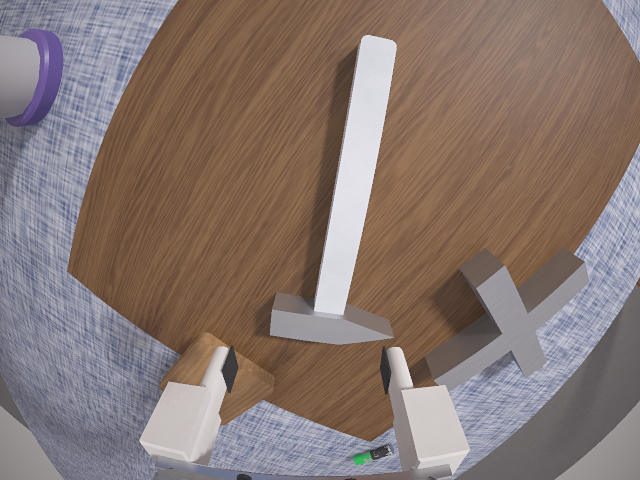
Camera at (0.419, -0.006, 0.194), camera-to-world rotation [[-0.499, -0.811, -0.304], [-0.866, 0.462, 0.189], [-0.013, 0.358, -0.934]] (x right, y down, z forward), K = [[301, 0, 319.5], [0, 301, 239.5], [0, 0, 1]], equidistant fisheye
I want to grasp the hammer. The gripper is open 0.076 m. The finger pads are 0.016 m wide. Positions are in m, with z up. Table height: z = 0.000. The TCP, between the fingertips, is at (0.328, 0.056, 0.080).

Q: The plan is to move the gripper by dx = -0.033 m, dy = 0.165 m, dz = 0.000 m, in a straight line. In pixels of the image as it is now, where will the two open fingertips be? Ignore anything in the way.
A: (125, 428) and (200, 446)

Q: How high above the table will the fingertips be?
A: 0.080 m

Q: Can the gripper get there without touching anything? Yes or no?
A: Yes

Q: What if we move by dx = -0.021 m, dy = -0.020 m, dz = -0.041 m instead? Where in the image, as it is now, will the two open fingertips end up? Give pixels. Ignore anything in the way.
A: (295, 326) and (411, 322)

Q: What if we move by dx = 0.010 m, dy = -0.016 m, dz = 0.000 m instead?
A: (247, 333) and (402, 332)
